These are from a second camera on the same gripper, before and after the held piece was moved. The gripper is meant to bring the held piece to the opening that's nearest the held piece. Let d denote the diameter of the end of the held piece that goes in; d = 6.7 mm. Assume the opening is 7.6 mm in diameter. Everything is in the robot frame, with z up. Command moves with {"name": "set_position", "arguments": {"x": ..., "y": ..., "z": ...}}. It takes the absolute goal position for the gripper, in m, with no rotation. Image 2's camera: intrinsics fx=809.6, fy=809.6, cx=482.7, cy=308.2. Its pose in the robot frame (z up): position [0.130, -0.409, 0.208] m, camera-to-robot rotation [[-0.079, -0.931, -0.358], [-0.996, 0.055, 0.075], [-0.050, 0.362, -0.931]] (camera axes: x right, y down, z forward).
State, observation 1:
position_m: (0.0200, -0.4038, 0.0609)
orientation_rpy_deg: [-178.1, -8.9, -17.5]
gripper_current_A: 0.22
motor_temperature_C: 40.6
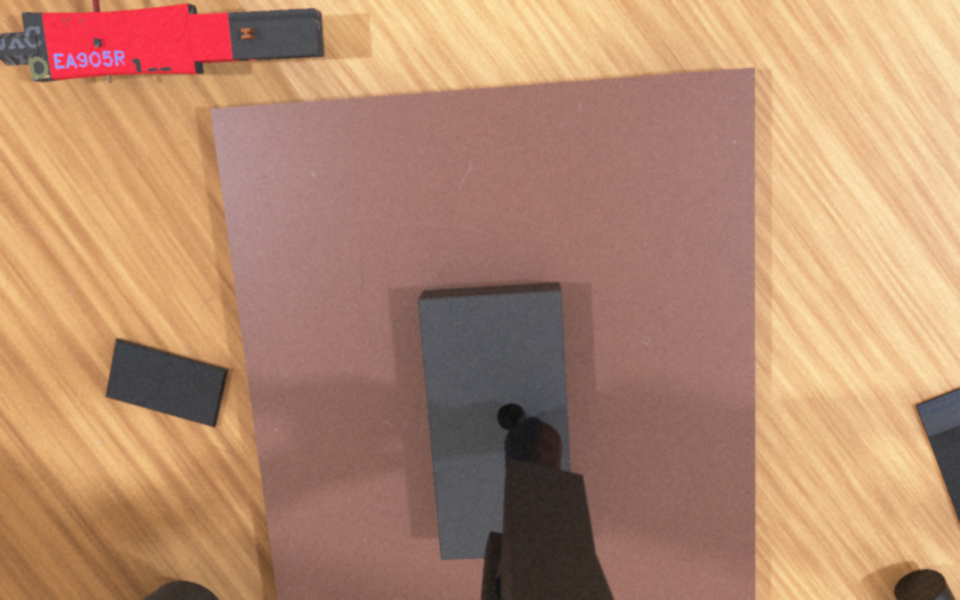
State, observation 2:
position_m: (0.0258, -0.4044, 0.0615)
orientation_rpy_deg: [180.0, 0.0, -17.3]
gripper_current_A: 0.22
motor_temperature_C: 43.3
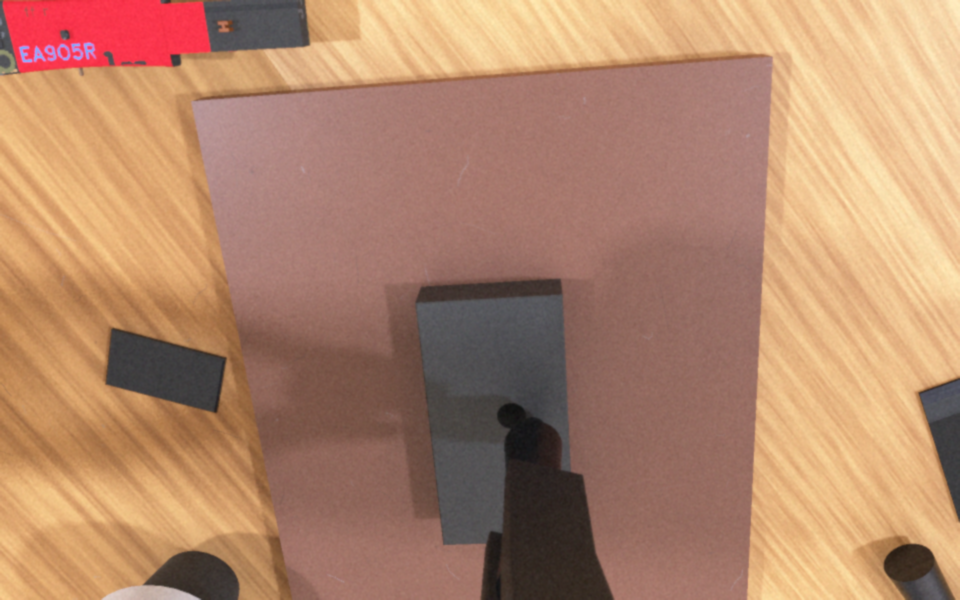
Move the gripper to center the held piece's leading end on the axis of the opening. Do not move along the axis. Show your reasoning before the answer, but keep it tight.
Now at (0.0258, -0.4044, 0.0615)
Move by (0.0016, 0.0054, 0.0000)
x: 0.0258 + 0.0016 = 0.0274
y: -0.4044 + 0.0054 = -0.3990
z: 0.0615 + 0.0000 = 0.0615
Final answer: {"name": "set_position", "arguments": {"x": 0.0274, "y": -0.3990, "z": 0.0615}}

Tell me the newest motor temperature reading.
43.3 C

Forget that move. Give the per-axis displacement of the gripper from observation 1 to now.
(0.0058, -0.0006, 0.0006)

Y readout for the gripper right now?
-0.4044
